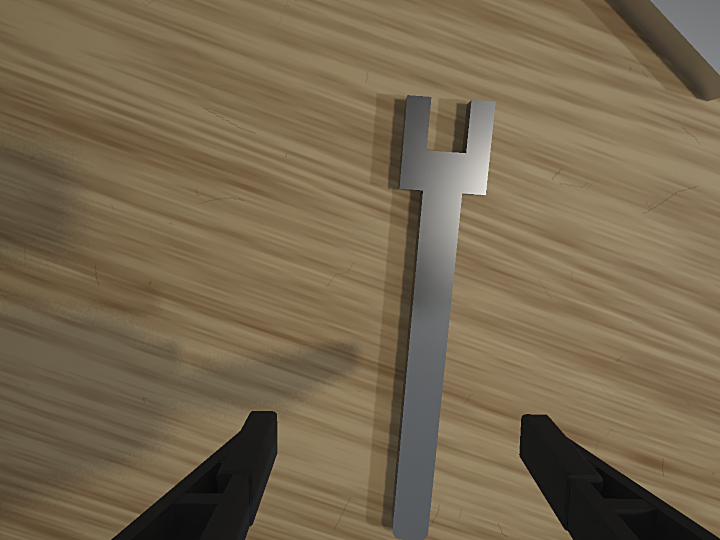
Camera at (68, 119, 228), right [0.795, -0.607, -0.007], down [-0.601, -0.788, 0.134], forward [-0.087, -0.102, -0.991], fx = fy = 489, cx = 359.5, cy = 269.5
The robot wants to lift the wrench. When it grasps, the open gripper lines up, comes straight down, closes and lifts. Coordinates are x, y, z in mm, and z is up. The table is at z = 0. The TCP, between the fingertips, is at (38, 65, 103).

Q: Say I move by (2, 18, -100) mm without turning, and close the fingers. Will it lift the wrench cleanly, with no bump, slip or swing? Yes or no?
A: No

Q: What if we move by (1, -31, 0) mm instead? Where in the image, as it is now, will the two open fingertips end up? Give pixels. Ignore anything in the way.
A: (349, 516) and (585, 519)

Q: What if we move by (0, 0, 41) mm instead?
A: (239, 534) and (589, 538)
